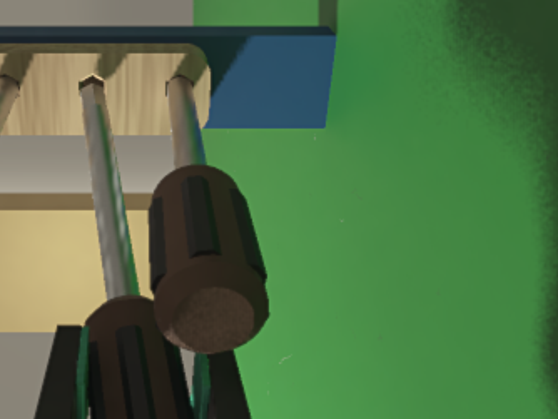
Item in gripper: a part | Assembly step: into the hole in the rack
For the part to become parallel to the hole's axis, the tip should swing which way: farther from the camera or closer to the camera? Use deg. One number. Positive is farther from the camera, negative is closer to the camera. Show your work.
Tip at (91, 92)
50 mm back along its center line: (111, 218)
If it were straight, that would be at (79, 166)
The difference has a component of 52.4 px farther from the camera
At about 3.49 px/mm, that's 52.4 / 3.49 = 15.0 mm
Its tail end leans asin(15.0 / 50) = 17° that way, so its tip points closer to the camera
So: 17
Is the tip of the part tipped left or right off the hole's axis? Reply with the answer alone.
left
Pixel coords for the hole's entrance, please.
(92, 88)
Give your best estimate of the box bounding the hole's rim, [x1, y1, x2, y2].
[80, 76, 104, 100]
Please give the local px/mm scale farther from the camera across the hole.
3.0
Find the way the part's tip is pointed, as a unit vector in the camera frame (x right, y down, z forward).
[-0.14, -0.71, 0.69]
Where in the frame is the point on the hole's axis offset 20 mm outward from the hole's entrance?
(88, 113)
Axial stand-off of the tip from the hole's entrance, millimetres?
3.2 mm
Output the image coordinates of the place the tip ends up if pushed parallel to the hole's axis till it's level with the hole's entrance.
(92, 88)
